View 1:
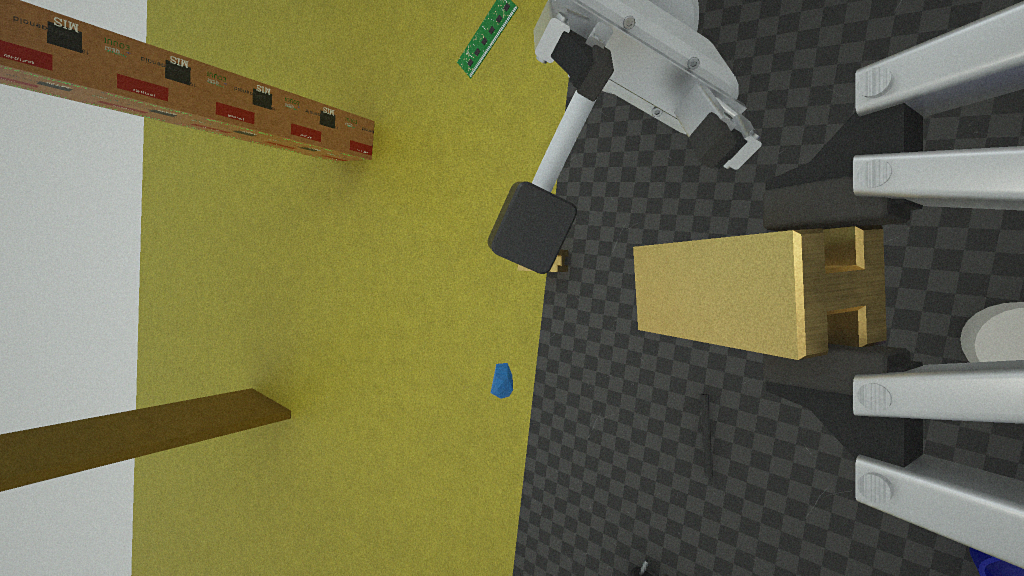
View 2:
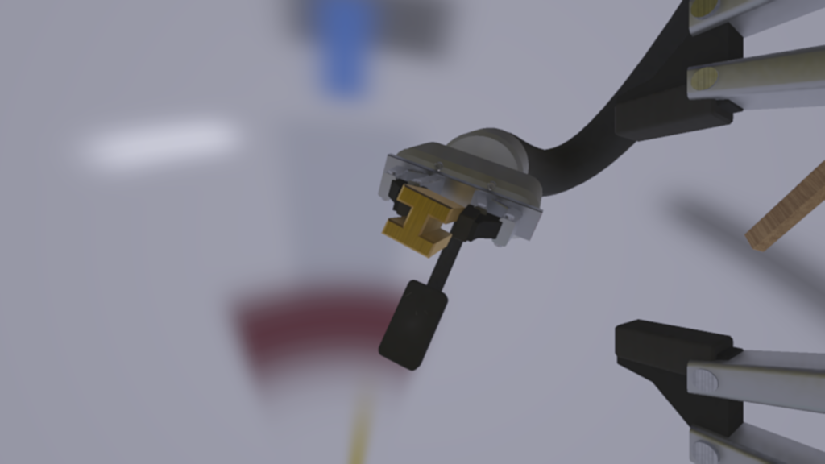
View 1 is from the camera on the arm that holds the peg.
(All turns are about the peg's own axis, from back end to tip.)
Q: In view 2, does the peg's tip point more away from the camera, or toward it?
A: Toward
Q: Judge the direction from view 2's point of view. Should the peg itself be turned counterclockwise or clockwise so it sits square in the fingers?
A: Counterclockwise
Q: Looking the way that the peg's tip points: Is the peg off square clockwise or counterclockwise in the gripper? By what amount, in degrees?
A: 5.1 degrees counterclockwise
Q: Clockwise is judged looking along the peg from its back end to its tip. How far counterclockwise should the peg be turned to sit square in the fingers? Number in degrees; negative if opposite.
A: -5.1
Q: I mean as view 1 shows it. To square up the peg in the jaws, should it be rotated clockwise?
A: Yes
